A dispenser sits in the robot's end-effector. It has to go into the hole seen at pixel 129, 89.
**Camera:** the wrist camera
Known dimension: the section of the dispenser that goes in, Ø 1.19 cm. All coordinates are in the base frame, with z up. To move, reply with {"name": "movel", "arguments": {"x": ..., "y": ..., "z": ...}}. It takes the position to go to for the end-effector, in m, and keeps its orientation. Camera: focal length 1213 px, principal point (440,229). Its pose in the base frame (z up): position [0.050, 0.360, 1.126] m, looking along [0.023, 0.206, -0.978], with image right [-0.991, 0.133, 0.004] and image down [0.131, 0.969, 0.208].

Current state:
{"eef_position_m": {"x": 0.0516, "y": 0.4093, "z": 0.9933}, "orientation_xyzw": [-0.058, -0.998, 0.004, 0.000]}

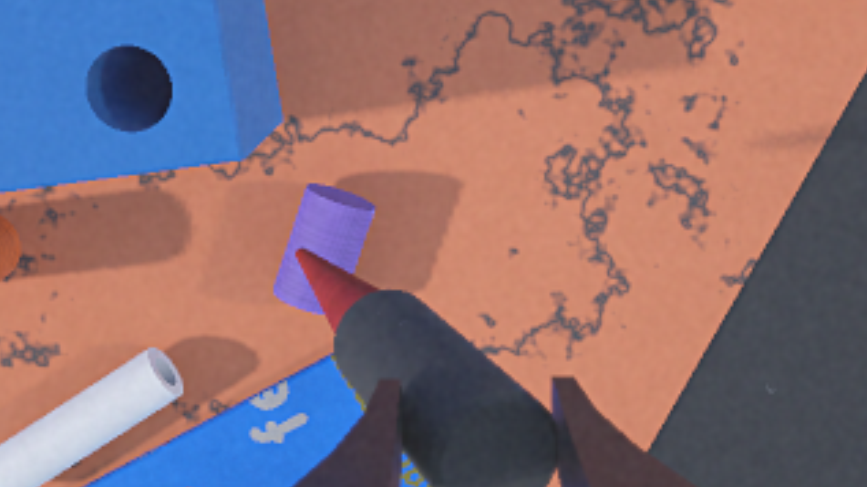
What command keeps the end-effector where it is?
{"name": "movel", "arguments": {"x": 0.0516, "y": 0.4093, "z": 0.9933}}
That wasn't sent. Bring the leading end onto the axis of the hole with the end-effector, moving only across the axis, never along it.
{"name": "movel", "arguments": {"x": 0.0772, "y": 0.3758, "z": 0.9933}}
